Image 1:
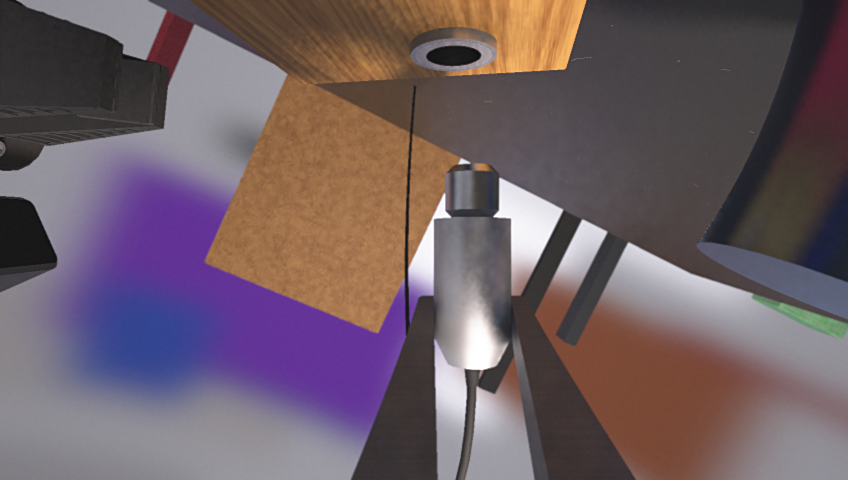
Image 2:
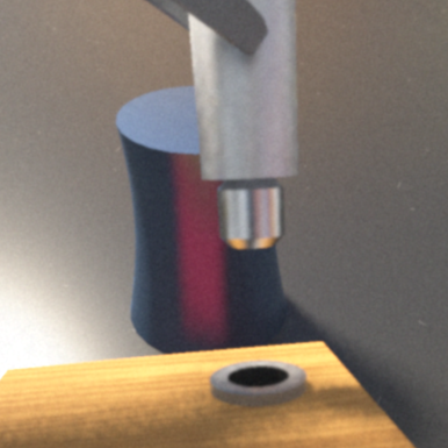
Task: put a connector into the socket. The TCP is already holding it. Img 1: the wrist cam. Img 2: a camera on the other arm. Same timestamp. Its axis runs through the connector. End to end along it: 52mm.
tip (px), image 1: [472, 166]
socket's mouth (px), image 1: [453, 56]
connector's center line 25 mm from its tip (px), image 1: [472, 260]
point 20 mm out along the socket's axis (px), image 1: [453, 131]
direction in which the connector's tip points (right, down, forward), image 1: [0.00, -1.00, 0.01]
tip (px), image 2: [252, 245]
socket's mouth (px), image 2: [258, 376]
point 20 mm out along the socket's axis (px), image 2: [254, 291]
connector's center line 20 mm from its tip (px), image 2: [248, 146]
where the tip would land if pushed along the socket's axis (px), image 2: [258, 369]
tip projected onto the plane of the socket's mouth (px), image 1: [472, 56]

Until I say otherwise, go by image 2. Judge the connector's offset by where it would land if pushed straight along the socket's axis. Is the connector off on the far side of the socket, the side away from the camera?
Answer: Yes

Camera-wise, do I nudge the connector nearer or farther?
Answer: nearer

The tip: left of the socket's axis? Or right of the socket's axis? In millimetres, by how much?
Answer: 0.1 mm right
